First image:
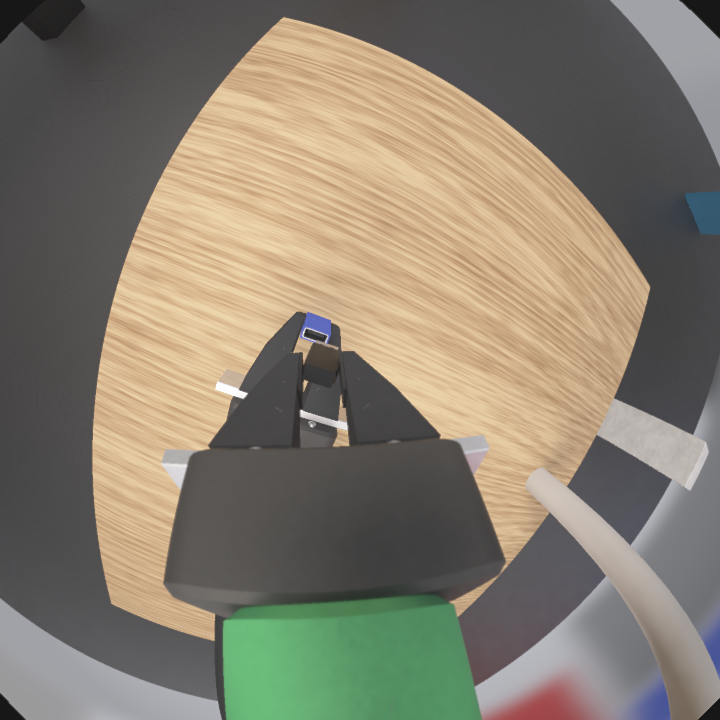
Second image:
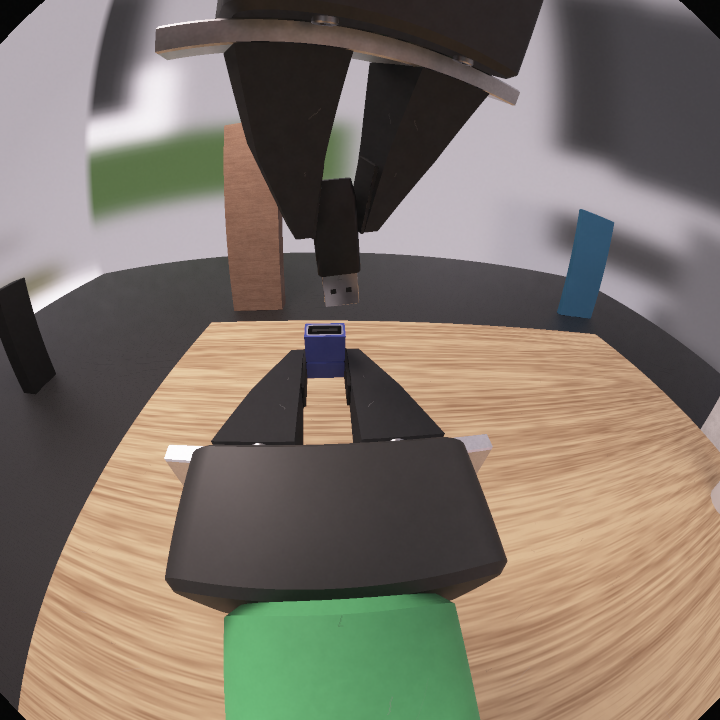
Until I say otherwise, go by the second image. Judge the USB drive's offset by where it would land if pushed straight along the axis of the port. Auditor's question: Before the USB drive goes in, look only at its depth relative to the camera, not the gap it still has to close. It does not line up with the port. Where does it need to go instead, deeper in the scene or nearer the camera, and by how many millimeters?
Nearer the camera, 1 mm

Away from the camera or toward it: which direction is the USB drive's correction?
Toward the camera.

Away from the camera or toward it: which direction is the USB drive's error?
Away from the camera.

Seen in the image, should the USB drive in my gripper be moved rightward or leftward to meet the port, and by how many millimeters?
Leftward, 6 mm

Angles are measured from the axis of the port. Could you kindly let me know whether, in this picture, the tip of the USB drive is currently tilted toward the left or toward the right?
The tip is tilted toward the right.

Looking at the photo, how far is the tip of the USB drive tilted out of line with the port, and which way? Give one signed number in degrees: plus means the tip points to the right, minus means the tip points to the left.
6.7°

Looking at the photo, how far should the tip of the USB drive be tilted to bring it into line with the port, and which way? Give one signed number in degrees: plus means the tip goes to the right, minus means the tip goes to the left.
-6.7°

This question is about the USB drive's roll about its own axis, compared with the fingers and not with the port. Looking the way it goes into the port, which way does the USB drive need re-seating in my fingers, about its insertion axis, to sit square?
Counterclockwise

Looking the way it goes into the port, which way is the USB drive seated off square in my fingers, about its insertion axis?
Clockwise

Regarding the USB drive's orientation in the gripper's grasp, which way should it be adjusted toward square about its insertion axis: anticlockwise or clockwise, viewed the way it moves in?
Anticlockwise

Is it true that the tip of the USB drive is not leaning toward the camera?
No
